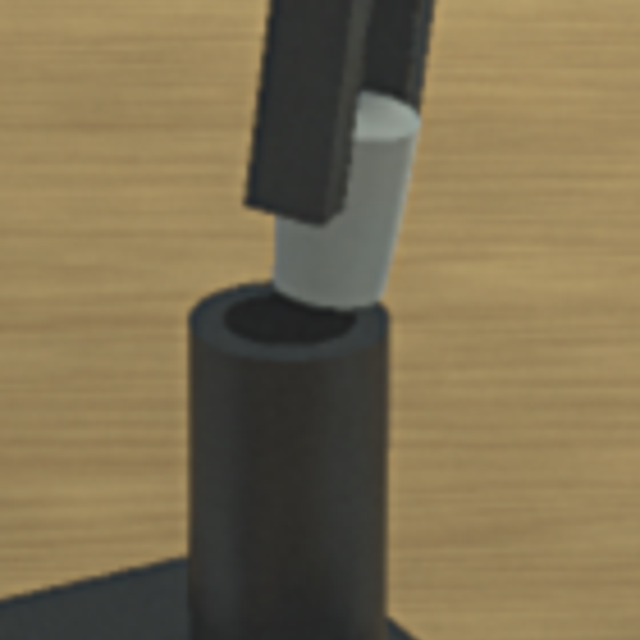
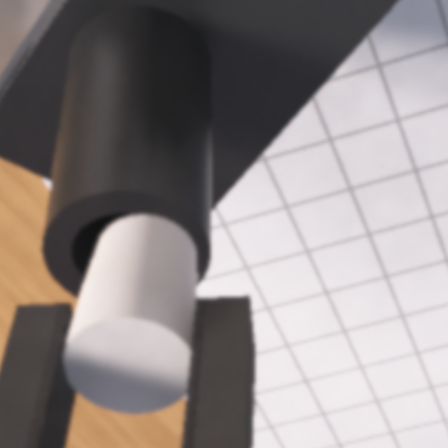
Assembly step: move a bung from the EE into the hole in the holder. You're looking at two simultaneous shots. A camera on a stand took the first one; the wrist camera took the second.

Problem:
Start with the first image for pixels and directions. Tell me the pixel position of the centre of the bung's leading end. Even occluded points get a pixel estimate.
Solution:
[328, 284]
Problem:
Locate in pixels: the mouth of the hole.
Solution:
[289, 319]
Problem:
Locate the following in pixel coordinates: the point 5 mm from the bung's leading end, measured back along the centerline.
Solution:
[333, 248]
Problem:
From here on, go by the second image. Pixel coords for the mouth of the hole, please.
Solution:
[127, 254]
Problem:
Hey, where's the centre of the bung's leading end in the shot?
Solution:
[147, 254]
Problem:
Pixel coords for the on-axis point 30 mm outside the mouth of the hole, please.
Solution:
[115, 408]
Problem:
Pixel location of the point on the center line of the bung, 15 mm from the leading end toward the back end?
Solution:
[136, 323]
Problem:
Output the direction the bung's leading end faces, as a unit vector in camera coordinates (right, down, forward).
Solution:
[0.02, -0.60, 0.80]
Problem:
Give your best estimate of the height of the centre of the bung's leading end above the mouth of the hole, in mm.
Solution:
7.8
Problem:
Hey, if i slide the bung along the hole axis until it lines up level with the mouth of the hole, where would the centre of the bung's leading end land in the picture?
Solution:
[149, 218]
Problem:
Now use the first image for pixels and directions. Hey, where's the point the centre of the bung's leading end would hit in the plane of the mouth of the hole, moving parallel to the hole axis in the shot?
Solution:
[328, 340]
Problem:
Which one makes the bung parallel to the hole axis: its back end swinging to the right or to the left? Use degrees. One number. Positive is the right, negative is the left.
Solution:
-7
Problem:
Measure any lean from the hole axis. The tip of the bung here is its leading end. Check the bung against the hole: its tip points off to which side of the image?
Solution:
Left
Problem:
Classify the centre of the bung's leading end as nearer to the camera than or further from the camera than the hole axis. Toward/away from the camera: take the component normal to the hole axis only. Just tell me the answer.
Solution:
Nearer
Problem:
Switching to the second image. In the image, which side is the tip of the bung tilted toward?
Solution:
Right
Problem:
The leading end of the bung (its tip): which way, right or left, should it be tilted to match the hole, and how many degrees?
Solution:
Left, 4°
